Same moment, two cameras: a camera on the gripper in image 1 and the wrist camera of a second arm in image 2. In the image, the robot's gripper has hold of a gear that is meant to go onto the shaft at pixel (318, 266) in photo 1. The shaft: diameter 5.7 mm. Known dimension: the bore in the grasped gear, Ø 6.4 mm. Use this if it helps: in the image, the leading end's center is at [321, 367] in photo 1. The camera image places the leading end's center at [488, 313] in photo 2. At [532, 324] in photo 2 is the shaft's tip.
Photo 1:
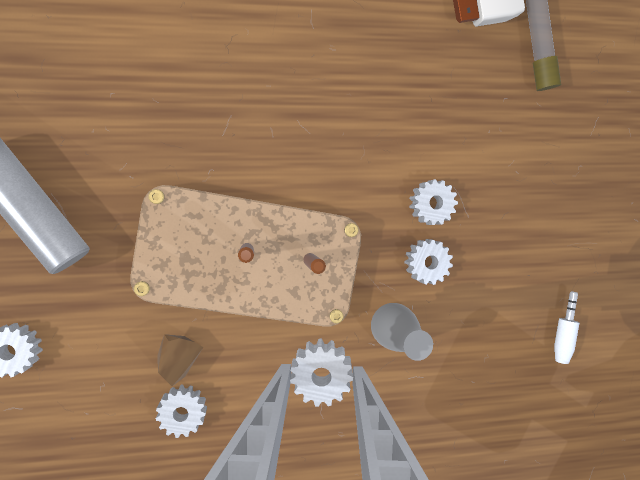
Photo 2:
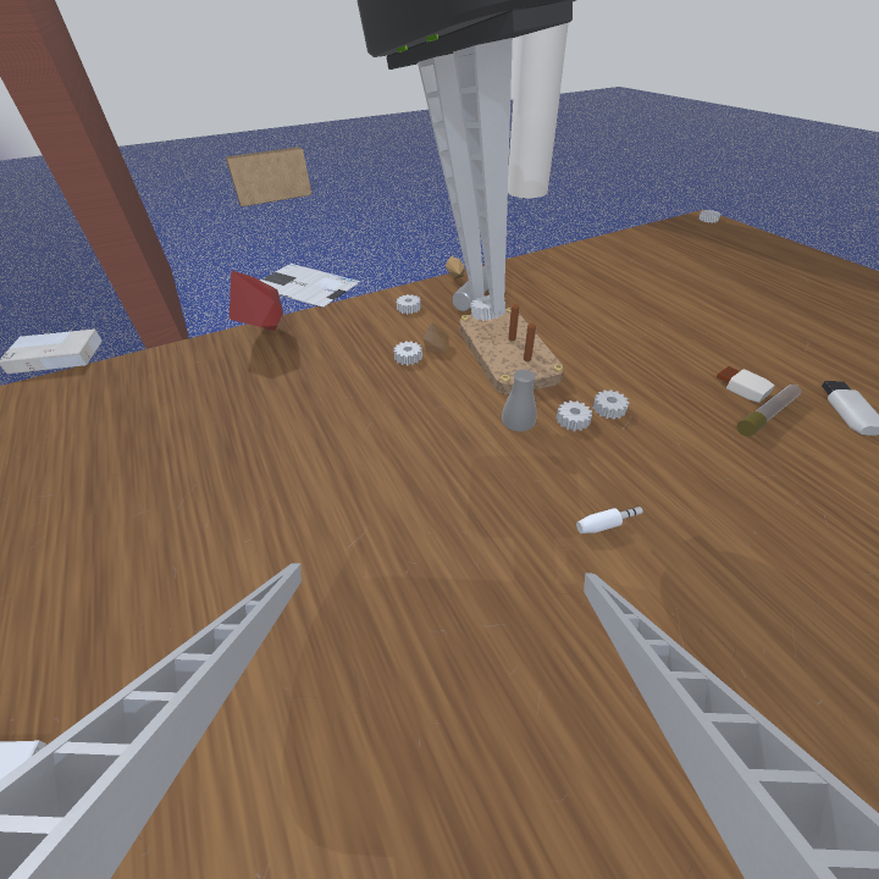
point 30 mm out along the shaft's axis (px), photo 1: [332, 277]
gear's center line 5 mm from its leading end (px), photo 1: [321, 374]
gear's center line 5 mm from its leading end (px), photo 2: [488, 305]
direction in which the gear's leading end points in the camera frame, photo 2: [0.17, 0.78, 0.61]
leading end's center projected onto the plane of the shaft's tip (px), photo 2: [487, 336]
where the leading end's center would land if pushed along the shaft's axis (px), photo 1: [315, 353]
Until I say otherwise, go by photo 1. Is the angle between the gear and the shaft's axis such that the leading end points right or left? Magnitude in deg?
right, 9.2°
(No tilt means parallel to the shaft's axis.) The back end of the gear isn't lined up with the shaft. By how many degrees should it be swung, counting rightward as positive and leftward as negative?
+9.2°
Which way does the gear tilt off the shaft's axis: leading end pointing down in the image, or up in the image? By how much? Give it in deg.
up, 5.1°
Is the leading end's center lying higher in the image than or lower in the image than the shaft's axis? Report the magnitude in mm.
lower, 32.5 mm
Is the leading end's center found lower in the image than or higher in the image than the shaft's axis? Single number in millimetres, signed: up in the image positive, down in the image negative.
-32.5
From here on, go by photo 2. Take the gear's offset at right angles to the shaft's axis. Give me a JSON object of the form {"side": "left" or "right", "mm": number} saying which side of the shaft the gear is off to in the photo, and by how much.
{"side": "left", "mm": 27.2}
